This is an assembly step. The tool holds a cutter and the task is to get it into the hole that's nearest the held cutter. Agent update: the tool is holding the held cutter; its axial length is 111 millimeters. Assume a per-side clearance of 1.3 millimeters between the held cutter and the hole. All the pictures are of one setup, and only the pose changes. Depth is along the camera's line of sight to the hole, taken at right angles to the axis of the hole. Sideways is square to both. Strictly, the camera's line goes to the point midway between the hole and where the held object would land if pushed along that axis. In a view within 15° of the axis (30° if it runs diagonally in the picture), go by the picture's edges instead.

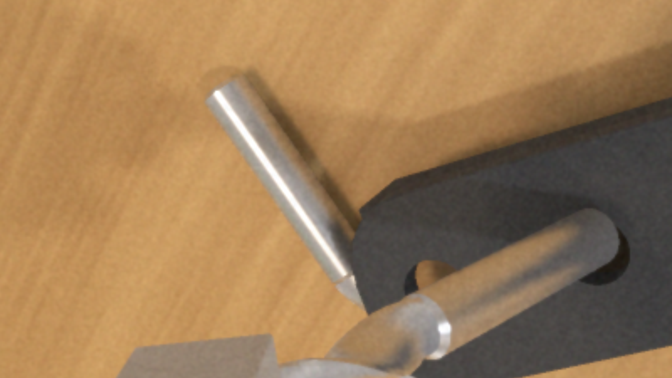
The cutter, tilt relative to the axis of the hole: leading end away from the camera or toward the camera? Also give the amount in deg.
toward, 10°
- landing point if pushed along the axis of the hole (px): (600, 228)

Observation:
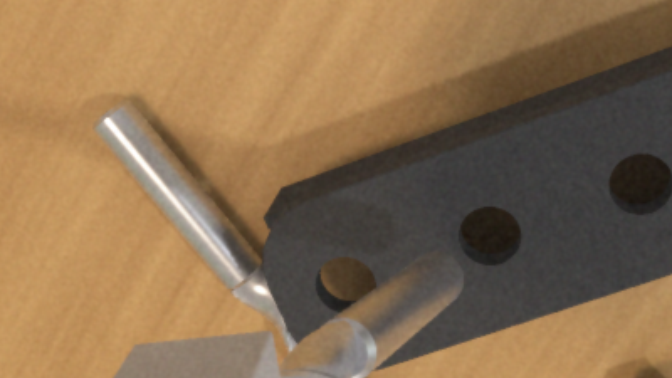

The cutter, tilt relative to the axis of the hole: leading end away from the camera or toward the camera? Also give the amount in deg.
away, 6°
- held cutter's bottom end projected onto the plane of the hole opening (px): (446, 238)

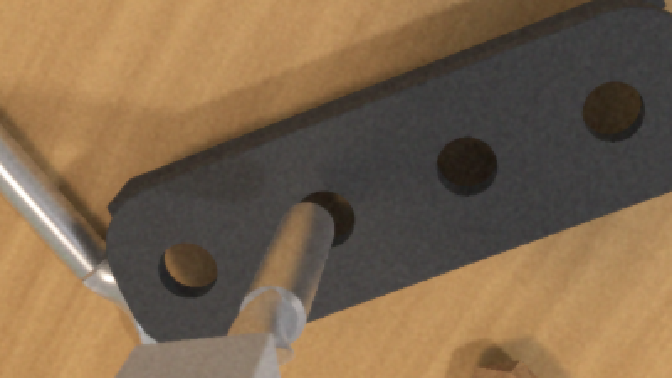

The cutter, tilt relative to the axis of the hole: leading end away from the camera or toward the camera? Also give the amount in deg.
away, 2°
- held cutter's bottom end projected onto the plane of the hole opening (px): (321, 186)

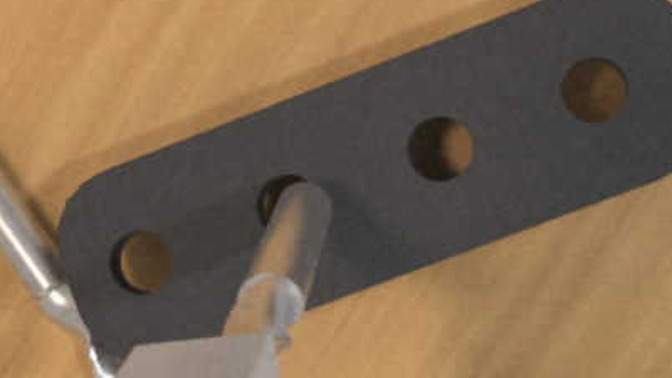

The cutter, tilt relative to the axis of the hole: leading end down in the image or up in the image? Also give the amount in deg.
up, 18°
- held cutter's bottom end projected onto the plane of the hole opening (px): (315, 205)

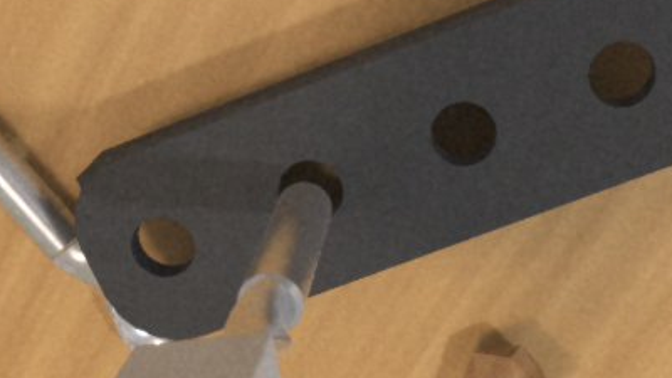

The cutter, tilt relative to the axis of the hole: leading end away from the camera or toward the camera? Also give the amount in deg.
0°
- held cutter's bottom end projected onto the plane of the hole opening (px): (310, 191)

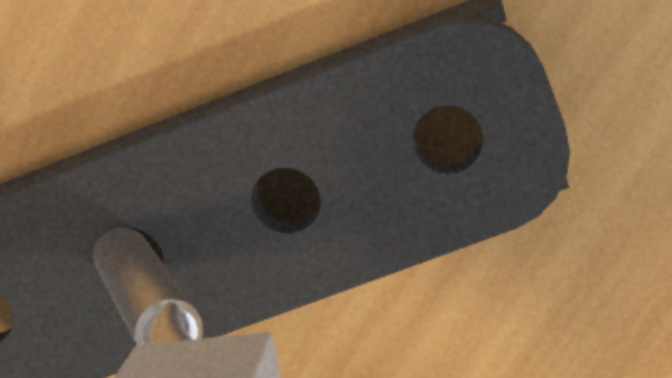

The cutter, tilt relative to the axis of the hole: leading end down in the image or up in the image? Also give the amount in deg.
down, 4°
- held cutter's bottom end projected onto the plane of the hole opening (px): (123, 249)

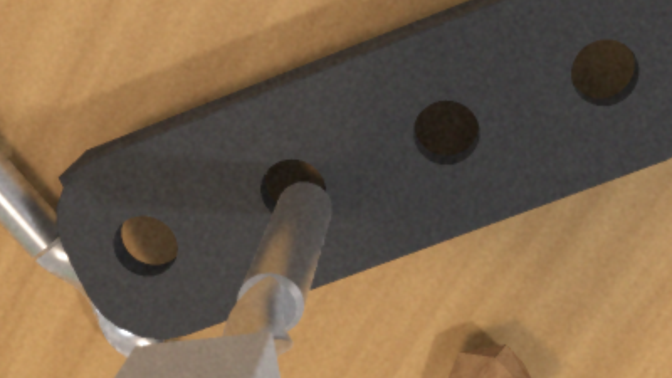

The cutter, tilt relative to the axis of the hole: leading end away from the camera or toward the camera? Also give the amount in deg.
0°
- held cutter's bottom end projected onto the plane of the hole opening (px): (310, 193)
